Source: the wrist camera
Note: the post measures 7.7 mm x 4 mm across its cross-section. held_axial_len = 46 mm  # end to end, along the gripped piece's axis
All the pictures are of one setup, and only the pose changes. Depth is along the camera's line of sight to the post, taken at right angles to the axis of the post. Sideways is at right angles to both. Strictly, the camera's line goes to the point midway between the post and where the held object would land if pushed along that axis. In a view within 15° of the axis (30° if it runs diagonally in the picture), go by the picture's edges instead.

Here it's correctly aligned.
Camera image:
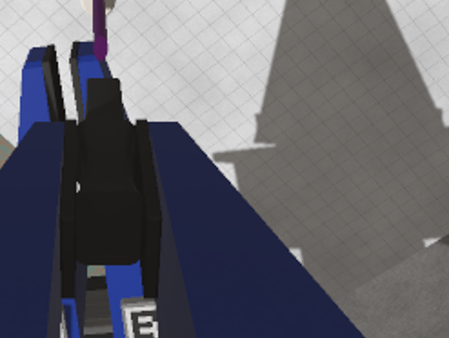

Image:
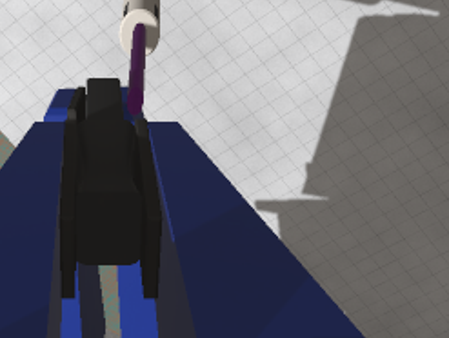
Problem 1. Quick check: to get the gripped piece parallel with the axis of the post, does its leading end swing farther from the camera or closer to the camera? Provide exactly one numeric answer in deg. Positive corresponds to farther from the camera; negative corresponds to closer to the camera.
0.2

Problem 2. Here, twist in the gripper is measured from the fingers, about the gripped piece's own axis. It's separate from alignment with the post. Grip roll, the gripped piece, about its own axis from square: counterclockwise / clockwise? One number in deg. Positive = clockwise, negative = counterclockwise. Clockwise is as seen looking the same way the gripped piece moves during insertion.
0.0

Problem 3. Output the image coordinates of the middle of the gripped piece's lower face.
[102, 99]

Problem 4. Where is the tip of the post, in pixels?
[135, 101]

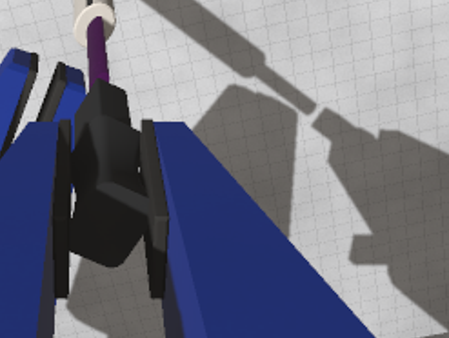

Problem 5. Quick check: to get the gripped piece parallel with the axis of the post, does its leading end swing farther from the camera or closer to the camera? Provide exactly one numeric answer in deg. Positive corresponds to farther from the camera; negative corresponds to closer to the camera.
0.0

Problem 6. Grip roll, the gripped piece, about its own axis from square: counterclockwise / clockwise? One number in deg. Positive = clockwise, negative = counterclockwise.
28.6

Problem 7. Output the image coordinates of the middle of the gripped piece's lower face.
[100, 103]

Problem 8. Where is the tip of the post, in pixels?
[99, 85]

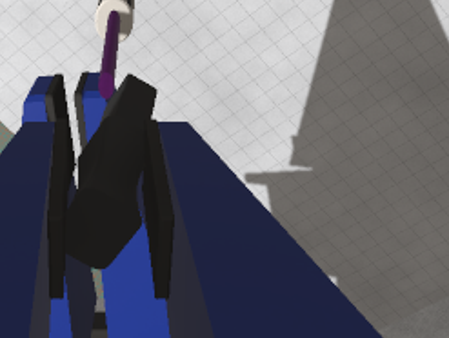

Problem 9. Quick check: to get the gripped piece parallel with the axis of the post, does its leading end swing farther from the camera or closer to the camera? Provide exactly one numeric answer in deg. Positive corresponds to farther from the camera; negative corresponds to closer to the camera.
0.7

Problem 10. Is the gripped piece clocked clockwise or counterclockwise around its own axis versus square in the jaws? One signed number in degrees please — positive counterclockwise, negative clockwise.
-28.2

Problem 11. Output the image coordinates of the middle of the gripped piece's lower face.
[131, 98]

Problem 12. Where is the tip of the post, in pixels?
[106, 85]

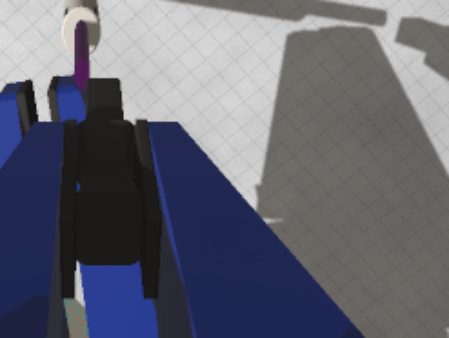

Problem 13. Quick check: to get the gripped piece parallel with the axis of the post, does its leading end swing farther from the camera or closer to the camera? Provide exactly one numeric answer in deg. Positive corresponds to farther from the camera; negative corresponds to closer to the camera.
8.6

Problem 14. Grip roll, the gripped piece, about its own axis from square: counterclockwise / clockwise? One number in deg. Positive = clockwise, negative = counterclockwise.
0.0

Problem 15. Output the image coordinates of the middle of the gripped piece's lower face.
[102, 99]

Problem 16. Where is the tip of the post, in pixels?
[82, 75]

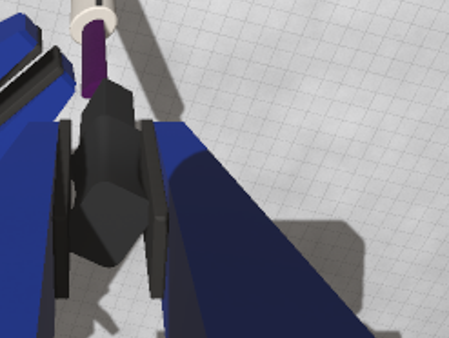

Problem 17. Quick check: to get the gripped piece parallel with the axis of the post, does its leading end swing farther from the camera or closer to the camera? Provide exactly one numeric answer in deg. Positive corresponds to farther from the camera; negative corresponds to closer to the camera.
-2.2

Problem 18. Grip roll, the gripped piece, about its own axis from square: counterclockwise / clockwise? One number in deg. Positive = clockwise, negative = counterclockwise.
28.6

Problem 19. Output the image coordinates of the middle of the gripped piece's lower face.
[106, 103]

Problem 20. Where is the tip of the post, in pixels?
[94, 89]

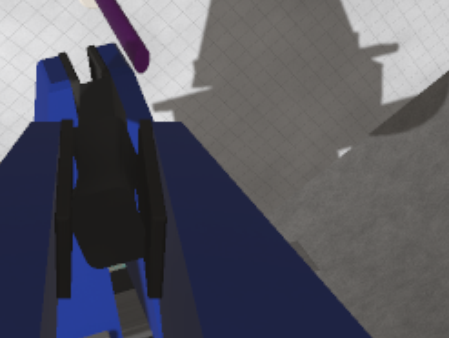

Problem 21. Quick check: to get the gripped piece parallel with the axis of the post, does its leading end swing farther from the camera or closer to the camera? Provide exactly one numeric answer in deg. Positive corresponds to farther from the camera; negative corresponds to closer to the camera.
-13.4

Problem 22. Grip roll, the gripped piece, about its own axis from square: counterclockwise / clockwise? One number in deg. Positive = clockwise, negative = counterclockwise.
-19.5

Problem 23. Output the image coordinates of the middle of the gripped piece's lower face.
[102, 99]

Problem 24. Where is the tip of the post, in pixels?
[142, 60]
